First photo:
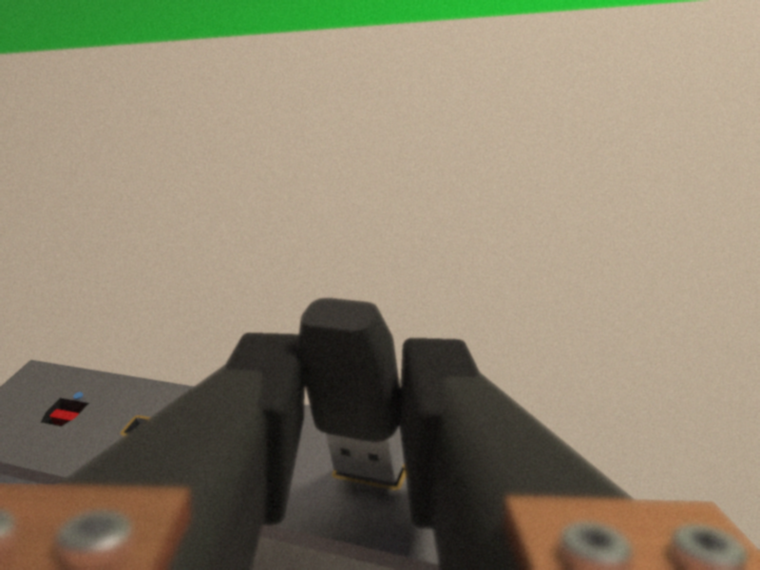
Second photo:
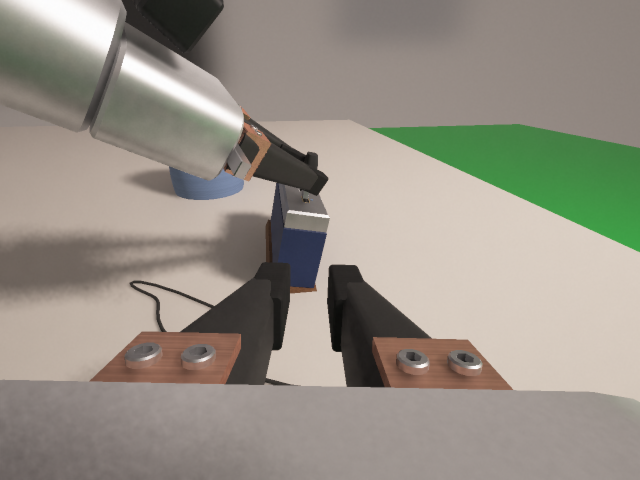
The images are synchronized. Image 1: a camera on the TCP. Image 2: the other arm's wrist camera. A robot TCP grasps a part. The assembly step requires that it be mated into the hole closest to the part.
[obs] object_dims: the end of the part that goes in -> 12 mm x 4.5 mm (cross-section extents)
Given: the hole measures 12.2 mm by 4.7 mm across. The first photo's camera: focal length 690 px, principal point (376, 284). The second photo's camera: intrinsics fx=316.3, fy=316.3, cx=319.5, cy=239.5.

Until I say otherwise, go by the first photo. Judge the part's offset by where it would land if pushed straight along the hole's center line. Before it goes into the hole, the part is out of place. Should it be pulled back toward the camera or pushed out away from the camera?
Pushed out
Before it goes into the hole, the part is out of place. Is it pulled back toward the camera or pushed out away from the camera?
Pulled back
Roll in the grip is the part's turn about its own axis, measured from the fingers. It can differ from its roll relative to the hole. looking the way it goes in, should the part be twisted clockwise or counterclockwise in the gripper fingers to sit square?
counterclockwise
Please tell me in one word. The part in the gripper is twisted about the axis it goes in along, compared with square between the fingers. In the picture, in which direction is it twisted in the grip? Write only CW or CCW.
CW
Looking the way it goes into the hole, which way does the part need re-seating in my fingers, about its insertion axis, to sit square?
Counterclockwise
